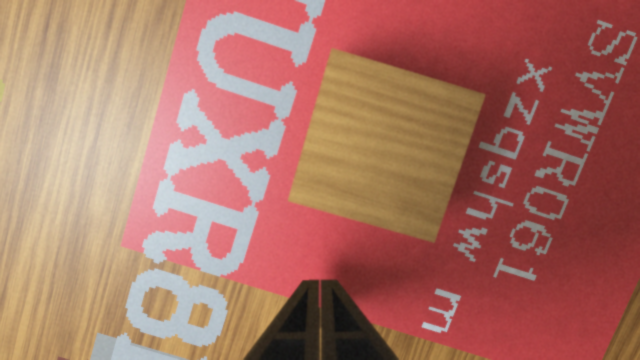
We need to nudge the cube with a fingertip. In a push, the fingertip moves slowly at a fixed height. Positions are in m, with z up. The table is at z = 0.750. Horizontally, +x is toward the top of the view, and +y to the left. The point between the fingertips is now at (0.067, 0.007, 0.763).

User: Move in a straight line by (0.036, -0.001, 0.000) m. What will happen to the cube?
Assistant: It slides, and turns clockwise by about 15° (seen from above).
